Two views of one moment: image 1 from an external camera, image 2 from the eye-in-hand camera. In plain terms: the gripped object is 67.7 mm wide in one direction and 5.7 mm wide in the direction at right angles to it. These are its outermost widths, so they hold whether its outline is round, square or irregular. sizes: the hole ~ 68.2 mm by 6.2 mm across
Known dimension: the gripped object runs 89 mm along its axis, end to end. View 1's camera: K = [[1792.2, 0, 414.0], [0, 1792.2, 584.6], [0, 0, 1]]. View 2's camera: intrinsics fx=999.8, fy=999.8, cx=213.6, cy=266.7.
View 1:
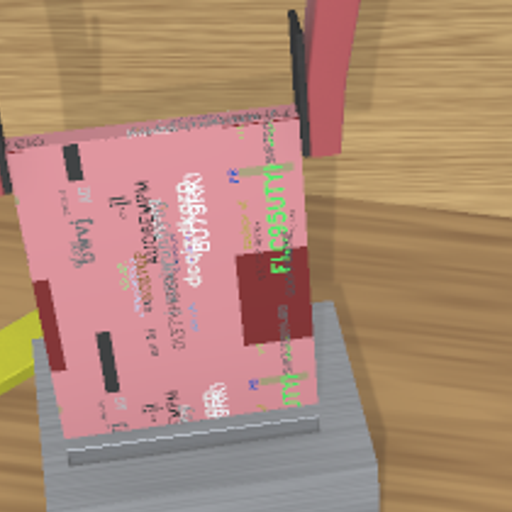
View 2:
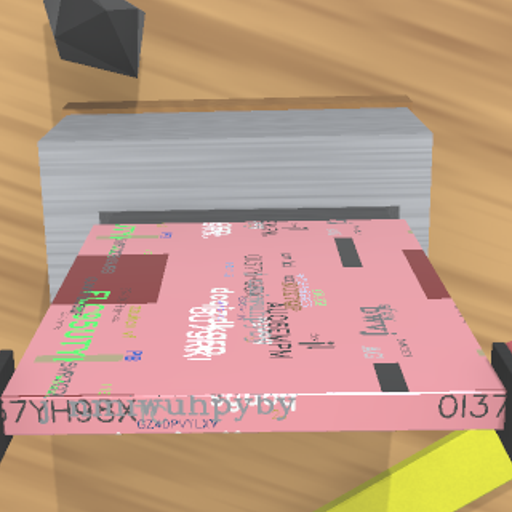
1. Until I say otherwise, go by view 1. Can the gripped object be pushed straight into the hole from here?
Yes. It's lined up and straight, so guide it straight in.
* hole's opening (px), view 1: (194,441)
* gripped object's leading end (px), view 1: (191,414)
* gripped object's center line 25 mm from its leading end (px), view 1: (181,341)
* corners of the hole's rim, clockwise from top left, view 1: (67,450), (317,416), (320,431), (68,466)
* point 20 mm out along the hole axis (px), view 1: (187,384)
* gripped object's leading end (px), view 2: (248,234)
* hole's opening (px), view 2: (248,222)
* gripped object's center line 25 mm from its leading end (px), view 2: (249,269)
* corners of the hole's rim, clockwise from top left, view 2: (98,212), (399,206), (398,233), (100,238)
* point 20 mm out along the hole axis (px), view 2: (248,247)
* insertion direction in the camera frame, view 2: [0.03, -0.31, 0.95]
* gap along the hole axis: 9.6 mm
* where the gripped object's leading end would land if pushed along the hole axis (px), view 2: (248,222)
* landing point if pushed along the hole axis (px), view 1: (194,441)
